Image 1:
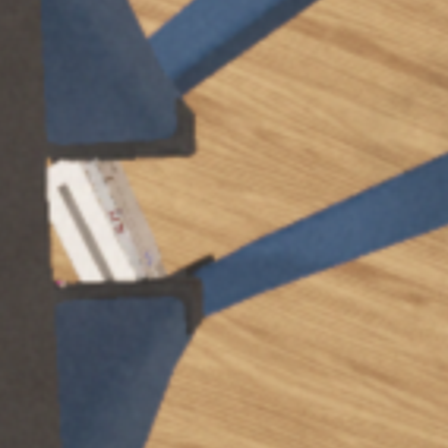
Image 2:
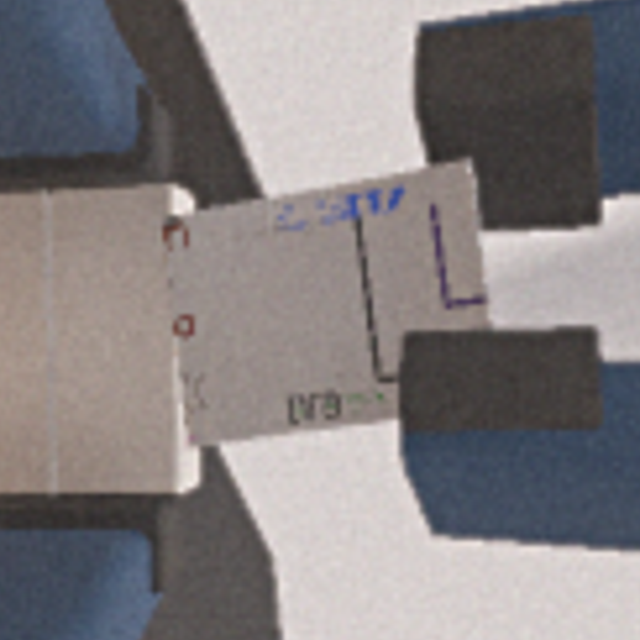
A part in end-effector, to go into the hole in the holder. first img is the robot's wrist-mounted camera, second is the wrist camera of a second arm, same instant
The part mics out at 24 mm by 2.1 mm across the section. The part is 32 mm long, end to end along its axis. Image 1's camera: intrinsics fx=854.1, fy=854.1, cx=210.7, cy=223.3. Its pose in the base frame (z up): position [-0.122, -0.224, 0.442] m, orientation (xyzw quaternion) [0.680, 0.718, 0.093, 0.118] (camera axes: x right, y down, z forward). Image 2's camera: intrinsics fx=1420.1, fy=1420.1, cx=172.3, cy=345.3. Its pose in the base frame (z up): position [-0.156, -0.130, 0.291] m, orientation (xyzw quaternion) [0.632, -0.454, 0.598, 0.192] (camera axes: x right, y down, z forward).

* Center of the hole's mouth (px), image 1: [85, 233]
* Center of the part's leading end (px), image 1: [135, 207]
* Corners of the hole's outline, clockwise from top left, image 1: [55, 187], [66, 181], [115, 279], [105, 284]
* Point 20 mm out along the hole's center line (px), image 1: [52, 240]
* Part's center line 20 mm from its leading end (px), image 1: [124, 216]
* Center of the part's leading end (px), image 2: [176, 332]
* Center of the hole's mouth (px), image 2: [187, 339]
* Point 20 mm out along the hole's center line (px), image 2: [365, 333]
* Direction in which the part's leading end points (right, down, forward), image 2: [-0.93, 0.15, 0.33]
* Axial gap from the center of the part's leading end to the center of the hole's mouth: 1.5 mm
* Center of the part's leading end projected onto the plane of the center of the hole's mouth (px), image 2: [162, 333]
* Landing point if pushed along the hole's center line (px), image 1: [137, 207]

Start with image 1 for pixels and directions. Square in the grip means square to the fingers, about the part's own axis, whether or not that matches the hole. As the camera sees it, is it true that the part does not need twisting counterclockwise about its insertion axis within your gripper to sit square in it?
Yes

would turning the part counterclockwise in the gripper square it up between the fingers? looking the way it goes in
no

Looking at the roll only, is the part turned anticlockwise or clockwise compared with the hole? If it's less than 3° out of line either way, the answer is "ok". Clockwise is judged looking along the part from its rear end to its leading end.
Clockwise

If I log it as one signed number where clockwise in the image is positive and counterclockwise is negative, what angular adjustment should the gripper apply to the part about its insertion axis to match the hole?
-4.3°

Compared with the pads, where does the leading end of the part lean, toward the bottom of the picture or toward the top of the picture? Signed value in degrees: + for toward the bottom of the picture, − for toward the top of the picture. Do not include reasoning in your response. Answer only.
-5.4

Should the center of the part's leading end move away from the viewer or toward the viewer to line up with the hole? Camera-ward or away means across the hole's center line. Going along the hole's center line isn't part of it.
Away

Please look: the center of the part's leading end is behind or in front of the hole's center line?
In front

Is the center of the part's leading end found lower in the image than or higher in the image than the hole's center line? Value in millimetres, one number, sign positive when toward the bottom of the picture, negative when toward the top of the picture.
-3.5

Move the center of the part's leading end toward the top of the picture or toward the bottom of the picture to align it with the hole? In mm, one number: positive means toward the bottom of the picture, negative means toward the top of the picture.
+3.5

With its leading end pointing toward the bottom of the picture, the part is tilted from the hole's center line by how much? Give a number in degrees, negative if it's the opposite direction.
-4.2

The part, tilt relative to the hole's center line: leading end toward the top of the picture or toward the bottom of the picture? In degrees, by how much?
4.2° up

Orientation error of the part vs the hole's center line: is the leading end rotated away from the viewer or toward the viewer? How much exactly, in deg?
9.7° away

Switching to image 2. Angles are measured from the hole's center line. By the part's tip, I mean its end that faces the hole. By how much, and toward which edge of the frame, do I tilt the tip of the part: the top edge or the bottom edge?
7.0° toward the top edge

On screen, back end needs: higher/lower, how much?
Lower, 7.0°
